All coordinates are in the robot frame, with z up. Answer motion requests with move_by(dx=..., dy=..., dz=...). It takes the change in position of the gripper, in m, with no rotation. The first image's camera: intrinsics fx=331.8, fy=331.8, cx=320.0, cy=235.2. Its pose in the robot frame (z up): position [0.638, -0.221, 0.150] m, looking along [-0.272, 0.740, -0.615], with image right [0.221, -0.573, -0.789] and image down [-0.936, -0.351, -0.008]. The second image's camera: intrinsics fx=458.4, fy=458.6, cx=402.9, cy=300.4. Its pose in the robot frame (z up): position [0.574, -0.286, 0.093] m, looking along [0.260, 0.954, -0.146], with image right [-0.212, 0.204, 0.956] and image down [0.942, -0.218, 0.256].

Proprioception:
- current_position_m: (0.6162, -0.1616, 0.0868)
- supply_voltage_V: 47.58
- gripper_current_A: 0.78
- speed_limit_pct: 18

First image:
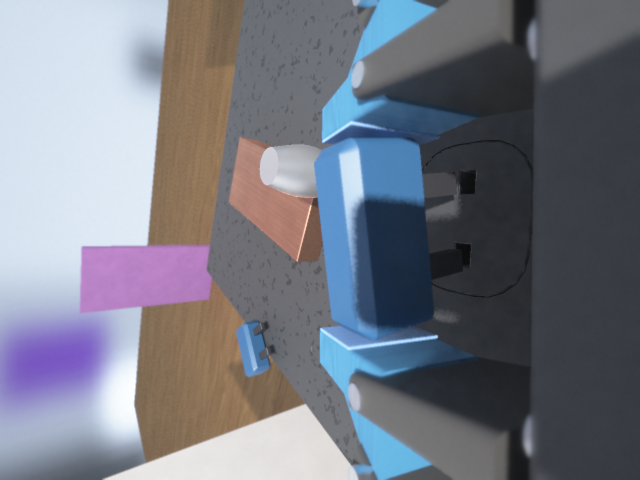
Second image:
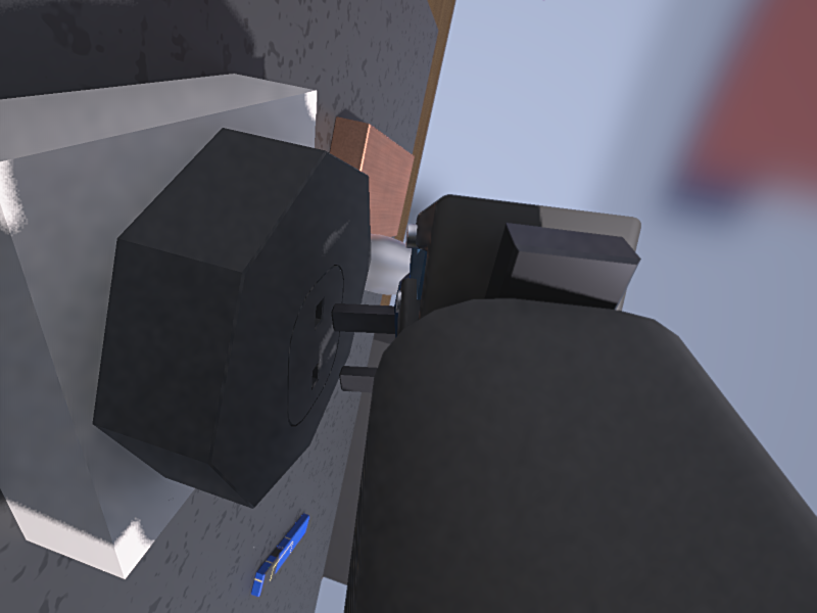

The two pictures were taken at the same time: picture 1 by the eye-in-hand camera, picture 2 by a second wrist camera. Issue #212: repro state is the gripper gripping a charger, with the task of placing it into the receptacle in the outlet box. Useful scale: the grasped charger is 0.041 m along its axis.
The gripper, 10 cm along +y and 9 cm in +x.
move_by(dx=0.0900, dy=0.1000, dz=0.0000)

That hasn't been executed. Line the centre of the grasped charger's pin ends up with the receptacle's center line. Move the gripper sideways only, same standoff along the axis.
move_by(dx=0.0010, dy=0.0007, dz=0.0000)

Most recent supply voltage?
47.58 V
